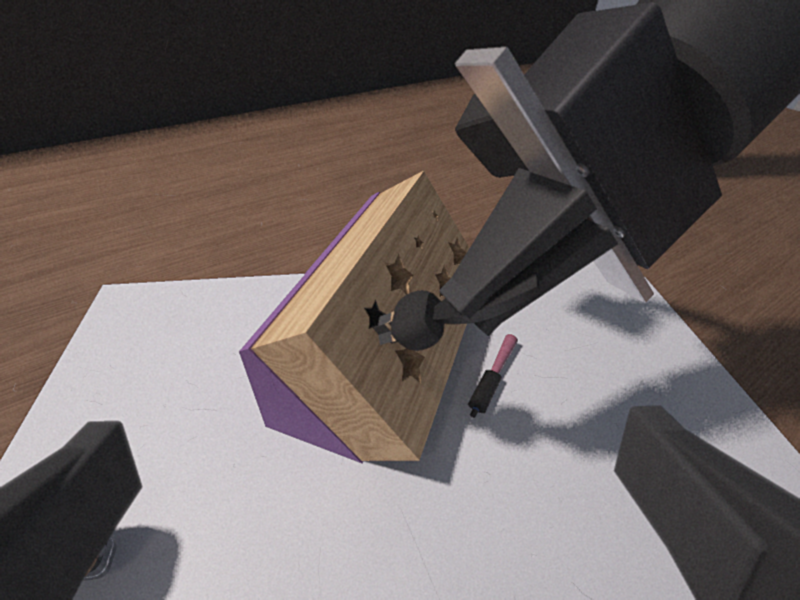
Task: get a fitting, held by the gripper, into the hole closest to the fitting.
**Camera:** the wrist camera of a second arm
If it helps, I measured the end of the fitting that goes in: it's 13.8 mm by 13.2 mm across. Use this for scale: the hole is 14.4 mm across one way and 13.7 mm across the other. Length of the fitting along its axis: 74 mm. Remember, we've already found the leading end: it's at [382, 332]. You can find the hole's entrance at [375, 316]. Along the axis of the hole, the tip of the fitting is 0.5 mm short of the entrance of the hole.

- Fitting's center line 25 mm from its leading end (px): [426, 317]
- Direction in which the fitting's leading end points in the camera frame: [-0.77, 0.29, 0.57]
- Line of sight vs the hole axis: 50 degrees
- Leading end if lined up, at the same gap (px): [376, 316]
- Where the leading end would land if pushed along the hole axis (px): [381, 332]
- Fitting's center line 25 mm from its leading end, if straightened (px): [426, 320]
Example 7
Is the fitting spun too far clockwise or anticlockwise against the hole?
anticlockwise
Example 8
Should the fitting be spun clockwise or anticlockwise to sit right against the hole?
clockwise
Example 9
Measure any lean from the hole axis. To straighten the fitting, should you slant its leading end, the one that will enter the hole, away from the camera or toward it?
away
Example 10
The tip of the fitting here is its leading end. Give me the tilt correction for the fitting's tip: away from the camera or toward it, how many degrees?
Away from the camera, 2°
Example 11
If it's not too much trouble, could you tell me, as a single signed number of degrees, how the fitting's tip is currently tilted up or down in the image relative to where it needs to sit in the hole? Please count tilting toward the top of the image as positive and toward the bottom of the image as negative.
-3°
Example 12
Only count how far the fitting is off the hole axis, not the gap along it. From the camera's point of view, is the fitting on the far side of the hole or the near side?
The far side
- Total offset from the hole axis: 7.8 mm
